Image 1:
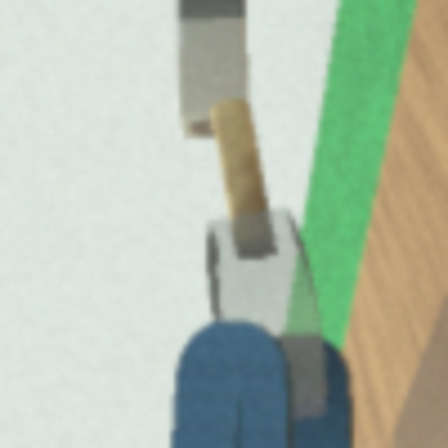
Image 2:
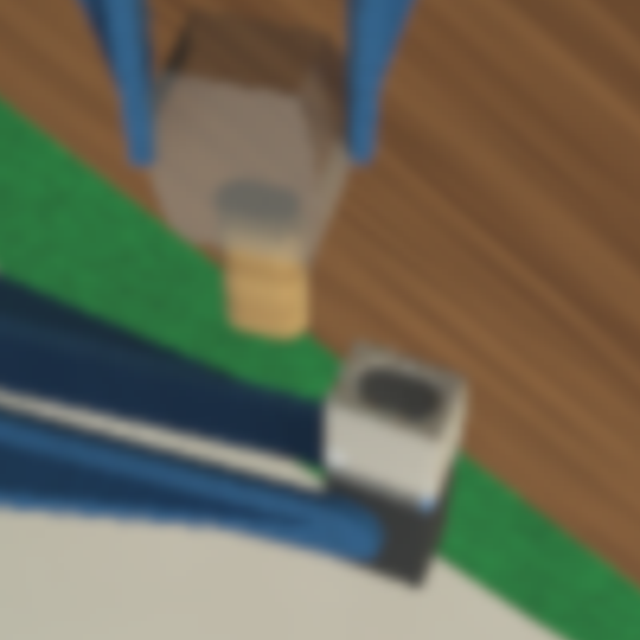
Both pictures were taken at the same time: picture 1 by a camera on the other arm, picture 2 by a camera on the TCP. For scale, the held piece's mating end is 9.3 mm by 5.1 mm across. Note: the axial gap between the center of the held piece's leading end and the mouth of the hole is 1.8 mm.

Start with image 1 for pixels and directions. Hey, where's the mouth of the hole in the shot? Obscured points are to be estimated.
(213, 128)

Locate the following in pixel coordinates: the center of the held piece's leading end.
(231, 110)

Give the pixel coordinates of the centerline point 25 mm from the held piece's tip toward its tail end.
(264, 299)

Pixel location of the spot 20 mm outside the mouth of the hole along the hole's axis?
(216, 269)

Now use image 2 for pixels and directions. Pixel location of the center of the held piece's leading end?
(268, 317)

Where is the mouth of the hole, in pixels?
(397, 389)

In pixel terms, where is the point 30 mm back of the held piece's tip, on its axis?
(250, 120)

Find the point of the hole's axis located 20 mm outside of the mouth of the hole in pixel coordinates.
(405, 294)

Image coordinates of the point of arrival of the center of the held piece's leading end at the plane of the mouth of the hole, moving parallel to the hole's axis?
(268, 325)

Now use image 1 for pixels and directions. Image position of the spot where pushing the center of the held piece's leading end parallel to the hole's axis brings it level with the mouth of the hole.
(231, 97)

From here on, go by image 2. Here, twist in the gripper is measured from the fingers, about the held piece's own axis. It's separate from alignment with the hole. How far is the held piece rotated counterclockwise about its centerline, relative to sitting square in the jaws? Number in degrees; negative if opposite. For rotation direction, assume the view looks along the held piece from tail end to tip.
-20

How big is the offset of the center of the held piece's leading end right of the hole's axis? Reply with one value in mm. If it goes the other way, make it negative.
-14.6

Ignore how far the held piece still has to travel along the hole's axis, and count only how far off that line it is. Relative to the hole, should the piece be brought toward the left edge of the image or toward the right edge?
It should be brought toward the right edge.

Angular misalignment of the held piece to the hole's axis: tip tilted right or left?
right

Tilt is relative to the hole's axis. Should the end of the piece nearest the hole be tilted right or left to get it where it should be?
left

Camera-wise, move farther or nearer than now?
Nearer

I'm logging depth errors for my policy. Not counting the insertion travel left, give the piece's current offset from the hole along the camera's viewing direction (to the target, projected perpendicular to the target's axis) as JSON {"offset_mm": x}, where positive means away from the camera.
{"offset_mm": 8.0}

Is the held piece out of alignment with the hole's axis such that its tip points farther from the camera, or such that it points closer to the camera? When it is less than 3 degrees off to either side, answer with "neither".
closer

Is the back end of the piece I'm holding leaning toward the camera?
No.

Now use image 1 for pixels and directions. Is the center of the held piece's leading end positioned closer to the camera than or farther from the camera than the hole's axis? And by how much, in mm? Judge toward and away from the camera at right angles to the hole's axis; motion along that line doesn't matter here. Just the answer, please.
closer, 16.5 mm

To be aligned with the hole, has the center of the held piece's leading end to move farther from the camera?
yes

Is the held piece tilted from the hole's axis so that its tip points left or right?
left

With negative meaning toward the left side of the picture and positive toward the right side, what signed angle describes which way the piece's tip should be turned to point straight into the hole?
+8°
